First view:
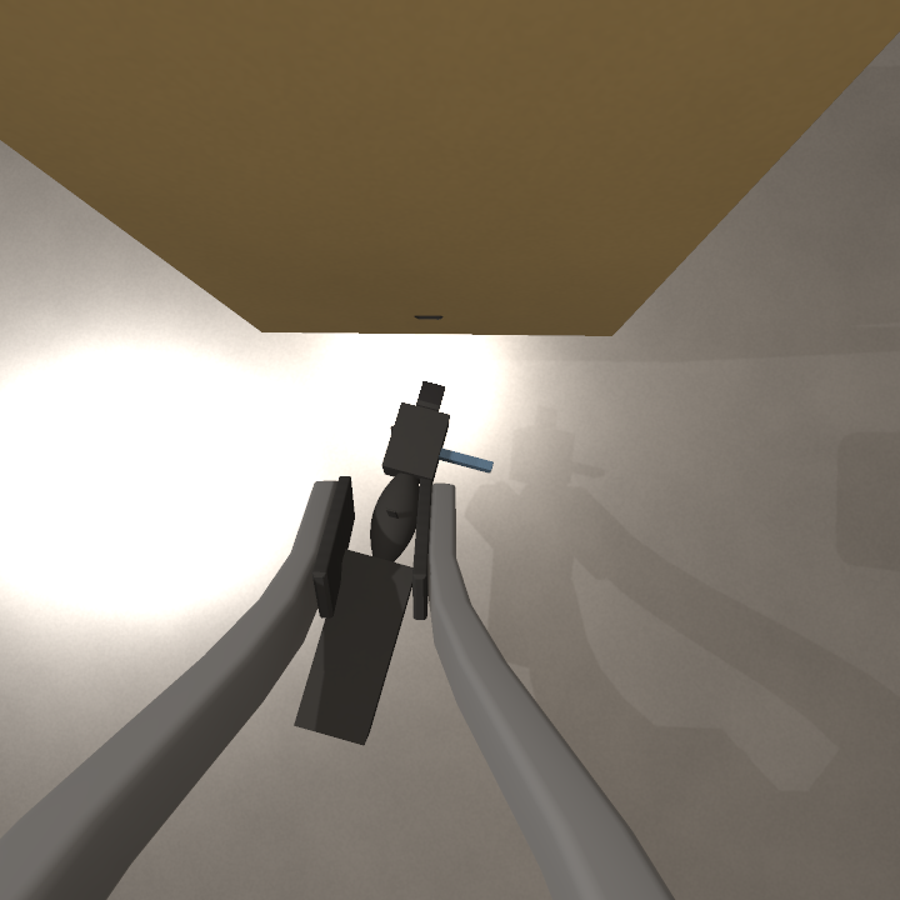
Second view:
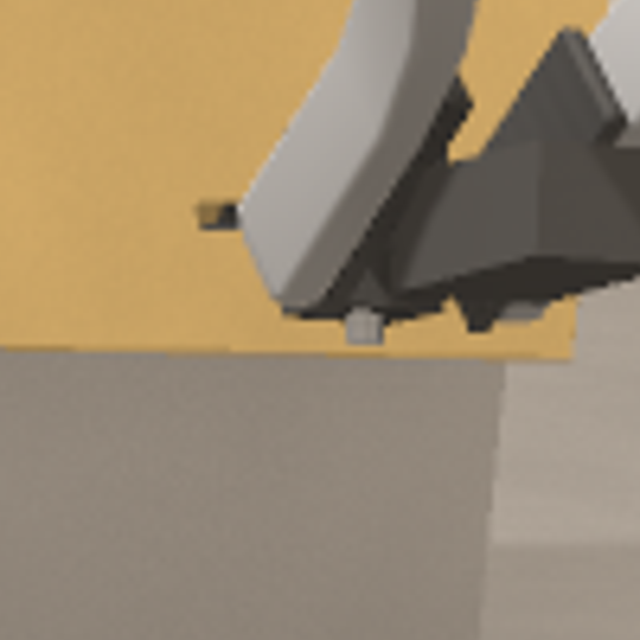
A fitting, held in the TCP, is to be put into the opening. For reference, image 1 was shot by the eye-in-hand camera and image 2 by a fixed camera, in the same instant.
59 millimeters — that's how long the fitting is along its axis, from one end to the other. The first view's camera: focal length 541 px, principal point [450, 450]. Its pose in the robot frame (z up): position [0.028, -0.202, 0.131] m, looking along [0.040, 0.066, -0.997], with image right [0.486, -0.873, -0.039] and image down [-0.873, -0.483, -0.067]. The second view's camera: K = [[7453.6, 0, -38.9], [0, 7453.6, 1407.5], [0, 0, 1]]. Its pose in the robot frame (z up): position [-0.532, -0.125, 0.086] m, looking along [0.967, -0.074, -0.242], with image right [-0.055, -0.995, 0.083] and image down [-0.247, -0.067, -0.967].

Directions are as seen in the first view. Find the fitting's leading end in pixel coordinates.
[434, 384]
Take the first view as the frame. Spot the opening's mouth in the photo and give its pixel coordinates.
[428, 317]
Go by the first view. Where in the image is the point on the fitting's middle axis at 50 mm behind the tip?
[350, 669]
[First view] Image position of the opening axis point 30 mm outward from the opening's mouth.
[424, 488]
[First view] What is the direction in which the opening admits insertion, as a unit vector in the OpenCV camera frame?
[0.02, -1.00, 0.07]
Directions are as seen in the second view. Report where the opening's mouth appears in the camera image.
[222, 215]
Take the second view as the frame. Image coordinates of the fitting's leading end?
[308, 282]
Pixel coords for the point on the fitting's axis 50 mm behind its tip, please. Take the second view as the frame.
[560, 216]
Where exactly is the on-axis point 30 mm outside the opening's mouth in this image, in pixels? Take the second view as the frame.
[441, 263]
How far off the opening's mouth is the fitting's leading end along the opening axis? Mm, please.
11.2 mm
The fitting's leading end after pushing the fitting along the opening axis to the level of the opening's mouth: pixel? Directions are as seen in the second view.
[229, 264]
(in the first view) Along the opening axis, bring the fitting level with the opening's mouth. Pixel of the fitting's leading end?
[436, 324]
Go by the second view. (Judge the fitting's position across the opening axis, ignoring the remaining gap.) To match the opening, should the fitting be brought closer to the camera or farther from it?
Closer
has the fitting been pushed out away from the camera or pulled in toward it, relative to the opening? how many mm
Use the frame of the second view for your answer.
pushed out away from the camera, 1.6 mm
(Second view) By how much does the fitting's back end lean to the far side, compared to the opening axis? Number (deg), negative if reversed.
-15
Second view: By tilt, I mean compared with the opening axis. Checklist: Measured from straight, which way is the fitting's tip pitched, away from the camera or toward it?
The tip is pitched 15° away from the camera.
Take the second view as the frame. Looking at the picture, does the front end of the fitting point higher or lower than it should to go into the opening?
lower
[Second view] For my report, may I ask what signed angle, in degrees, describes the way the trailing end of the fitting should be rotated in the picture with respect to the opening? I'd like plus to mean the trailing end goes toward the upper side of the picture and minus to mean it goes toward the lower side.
-10°
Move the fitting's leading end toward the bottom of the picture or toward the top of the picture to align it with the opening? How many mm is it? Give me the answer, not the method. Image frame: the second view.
up, 3.6 mm
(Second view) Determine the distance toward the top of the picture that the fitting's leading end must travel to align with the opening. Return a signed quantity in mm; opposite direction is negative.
3.6
